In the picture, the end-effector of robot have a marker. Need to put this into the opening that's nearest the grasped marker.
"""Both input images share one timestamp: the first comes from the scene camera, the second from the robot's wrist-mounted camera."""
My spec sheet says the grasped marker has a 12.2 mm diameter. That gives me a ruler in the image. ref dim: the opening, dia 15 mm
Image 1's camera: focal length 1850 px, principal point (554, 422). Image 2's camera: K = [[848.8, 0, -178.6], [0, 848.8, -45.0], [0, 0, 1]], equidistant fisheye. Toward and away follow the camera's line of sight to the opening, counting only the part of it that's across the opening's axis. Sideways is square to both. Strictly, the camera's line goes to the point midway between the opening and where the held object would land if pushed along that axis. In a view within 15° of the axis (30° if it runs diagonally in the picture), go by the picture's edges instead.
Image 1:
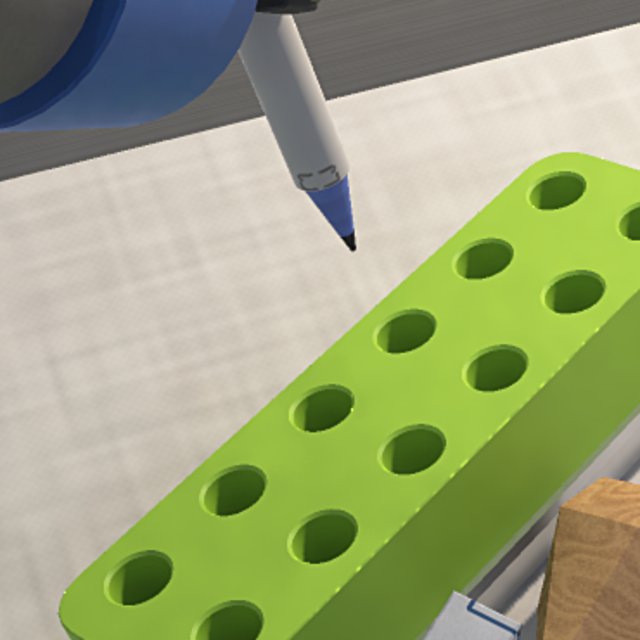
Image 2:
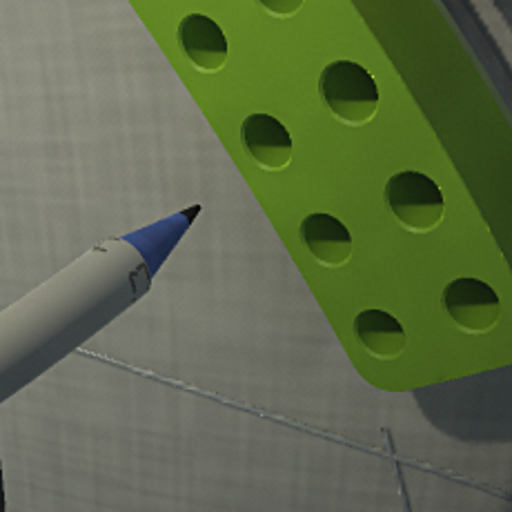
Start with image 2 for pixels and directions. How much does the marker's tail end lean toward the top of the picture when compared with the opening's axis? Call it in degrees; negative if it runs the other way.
-1

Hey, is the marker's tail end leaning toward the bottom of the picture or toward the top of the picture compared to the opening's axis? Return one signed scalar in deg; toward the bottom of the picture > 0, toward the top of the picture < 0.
+1

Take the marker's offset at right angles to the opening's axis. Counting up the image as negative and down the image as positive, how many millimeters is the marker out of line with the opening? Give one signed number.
-3.1 mm

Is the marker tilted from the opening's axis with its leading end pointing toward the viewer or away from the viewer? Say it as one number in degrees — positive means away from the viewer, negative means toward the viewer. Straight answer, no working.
-2

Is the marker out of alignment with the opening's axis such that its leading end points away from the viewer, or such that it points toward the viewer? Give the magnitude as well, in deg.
2 degrees toward
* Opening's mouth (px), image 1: (411, 449)
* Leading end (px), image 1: (353, 249)
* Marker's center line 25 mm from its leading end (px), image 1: (315, 155)
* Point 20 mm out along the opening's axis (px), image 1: (388, 387)
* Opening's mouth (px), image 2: (348, 93)
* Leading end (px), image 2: (198, 207)
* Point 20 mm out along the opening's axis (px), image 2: (307, 132)
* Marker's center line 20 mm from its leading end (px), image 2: (127, 264)
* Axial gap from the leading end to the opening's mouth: 58.5 mm
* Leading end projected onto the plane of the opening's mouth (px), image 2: (344, 79)
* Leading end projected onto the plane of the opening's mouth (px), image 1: (424, 441)

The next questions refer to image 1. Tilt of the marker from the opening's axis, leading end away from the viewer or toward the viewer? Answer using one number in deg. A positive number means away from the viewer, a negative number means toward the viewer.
-1
